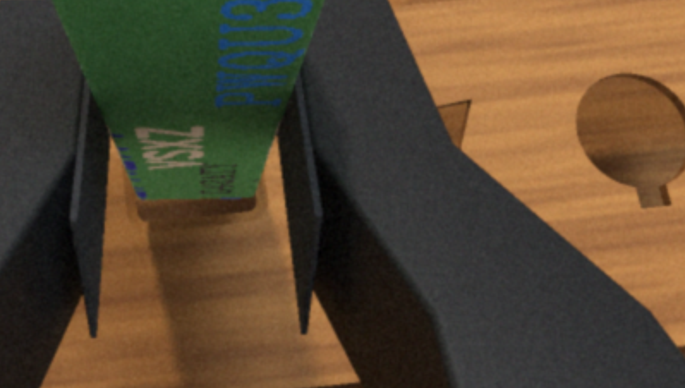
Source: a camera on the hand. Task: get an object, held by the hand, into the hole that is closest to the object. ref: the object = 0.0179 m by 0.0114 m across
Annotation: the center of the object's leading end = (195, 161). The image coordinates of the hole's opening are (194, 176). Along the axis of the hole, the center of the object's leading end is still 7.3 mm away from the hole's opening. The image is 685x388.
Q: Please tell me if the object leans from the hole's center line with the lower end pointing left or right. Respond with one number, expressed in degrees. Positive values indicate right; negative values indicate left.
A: 1

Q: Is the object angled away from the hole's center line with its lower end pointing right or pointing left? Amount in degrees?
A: 1° right

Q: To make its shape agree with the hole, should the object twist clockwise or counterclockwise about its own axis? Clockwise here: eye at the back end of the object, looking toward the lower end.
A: Counterclockwise

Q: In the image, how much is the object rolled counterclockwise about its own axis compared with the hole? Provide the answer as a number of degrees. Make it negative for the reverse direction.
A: -5

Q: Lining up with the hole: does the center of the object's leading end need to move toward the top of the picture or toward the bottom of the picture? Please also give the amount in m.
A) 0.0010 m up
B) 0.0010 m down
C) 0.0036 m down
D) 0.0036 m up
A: B
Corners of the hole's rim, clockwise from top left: (130, 144), (248, 132), (258, 209), (138, 222)
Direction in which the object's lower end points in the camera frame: [0.03, 0.31, 0.95]
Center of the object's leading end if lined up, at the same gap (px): (194, 168)
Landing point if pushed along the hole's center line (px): (194, 170)
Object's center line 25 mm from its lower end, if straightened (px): (197, 122)
